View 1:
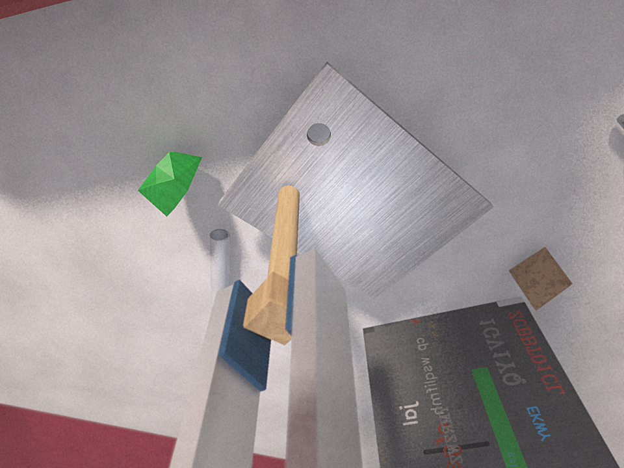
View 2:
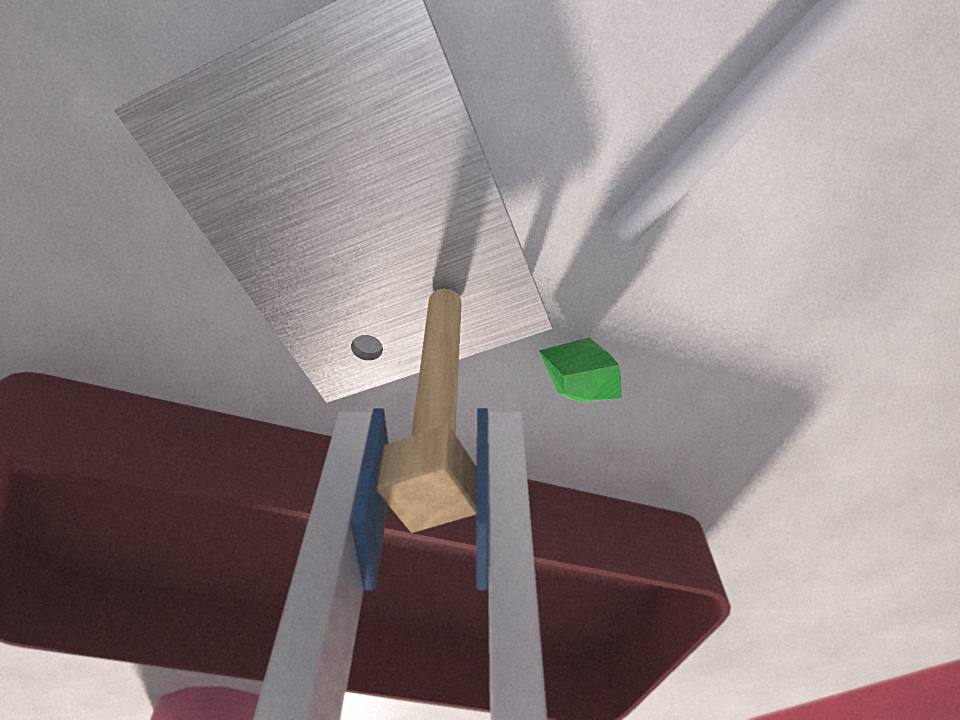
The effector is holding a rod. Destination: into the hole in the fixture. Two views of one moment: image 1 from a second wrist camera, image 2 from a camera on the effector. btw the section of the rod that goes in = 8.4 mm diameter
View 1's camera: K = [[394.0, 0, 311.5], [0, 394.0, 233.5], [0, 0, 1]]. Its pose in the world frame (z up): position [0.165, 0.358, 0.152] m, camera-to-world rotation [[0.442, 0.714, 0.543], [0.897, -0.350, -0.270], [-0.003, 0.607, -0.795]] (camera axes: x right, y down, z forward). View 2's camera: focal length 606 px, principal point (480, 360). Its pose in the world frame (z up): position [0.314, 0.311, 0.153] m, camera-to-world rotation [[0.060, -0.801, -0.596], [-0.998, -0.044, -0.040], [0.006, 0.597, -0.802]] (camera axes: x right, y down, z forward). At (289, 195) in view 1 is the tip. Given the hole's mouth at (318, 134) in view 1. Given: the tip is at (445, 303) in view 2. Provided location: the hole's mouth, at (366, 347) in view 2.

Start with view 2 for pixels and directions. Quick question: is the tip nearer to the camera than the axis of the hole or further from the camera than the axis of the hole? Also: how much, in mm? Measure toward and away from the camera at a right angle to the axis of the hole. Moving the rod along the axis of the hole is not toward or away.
19.4 mm nearer
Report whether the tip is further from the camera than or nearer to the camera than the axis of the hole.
nearer
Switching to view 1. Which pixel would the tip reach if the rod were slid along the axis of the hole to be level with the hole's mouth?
(289, 192)
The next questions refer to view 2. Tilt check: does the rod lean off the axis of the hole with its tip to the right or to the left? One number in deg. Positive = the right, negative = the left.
0
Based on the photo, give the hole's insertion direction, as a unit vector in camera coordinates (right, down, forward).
[-0.01, -0.60, 0.80]
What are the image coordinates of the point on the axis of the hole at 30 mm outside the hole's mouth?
(348, 423)
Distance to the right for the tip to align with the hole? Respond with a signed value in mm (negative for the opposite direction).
-18.0
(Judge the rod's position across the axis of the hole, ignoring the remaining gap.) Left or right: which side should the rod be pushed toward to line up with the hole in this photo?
left
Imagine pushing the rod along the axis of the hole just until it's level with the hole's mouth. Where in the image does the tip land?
(445, 299)
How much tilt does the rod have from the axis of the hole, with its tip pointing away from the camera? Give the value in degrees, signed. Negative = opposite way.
0
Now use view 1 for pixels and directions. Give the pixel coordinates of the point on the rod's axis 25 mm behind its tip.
(285, 233)
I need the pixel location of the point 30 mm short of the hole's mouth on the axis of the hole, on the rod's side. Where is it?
(320, 176)
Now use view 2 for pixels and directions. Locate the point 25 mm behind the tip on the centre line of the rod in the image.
(439, 362)
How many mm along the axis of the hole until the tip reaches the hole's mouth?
1.8 mm
